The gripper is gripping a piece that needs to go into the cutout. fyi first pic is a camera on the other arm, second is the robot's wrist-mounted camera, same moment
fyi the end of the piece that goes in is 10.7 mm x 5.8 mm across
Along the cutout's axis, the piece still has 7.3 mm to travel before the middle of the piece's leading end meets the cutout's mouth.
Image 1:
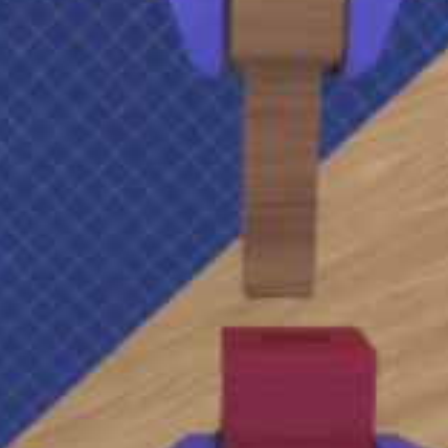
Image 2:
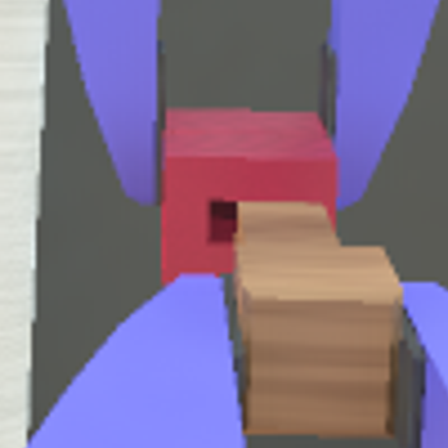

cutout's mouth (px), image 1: (294, 338)
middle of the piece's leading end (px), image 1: (276, 295)
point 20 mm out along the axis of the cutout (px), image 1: (298, 209)
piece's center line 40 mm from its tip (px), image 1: (282, 18)
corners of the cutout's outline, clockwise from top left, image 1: (258, 334), (327, 334), (332, 343), (261, 343)
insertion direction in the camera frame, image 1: [0.00, 0.98, 0.22]
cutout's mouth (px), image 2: (249, 223)
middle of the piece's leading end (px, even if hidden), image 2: (278, 222)
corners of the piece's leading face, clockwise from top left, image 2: (242, 204), (316, 206), (314, 240), (241, 238)
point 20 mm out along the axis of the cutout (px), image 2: (259, 272)
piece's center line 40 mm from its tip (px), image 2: (310, 333)
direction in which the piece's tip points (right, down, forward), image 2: [0.05, -0.22, 0.98]
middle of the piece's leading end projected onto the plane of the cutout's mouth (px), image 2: (274, 206)
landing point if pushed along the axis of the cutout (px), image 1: (275, 342)
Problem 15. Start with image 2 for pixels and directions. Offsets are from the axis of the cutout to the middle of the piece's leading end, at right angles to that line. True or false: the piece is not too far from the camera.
True
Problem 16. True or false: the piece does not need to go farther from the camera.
False
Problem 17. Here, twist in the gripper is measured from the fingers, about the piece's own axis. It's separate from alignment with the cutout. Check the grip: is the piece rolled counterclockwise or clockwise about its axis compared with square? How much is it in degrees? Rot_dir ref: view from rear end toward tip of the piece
0°
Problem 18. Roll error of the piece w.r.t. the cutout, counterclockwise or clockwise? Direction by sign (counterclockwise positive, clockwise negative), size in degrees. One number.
0
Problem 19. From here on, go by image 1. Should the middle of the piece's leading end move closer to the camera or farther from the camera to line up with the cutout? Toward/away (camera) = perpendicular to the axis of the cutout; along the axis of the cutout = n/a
farther
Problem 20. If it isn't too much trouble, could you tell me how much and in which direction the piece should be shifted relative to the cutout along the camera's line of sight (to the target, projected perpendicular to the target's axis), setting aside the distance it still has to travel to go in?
2.7 mm away from the camera
